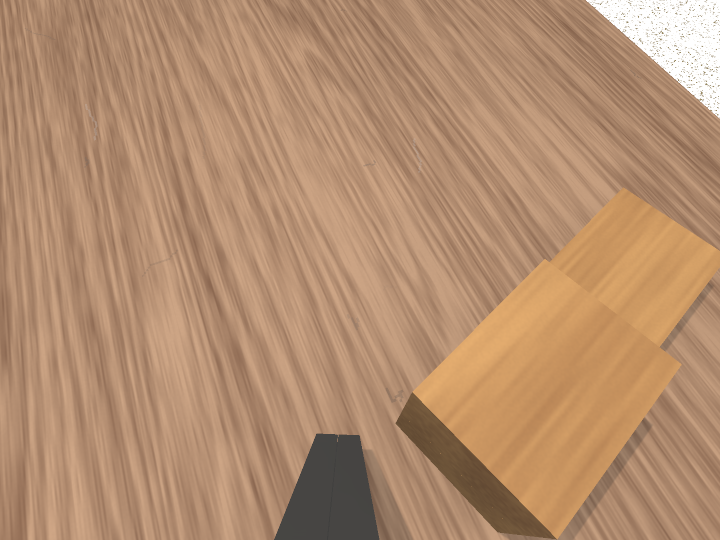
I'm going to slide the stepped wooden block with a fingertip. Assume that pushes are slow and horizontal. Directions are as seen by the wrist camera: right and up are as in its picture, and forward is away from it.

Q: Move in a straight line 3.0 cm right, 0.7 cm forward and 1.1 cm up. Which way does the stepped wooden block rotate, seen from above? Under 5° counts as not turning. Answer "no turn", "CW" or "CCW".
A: no turn

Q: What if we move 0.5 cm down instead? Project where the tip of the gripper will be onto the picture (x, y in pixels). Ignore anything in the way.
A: [337, 481]

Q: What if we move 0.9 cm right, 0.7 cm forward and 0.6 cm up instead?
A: [371, 429]

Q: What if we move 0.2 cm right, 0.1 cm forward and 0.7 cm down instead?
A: [343, 486]
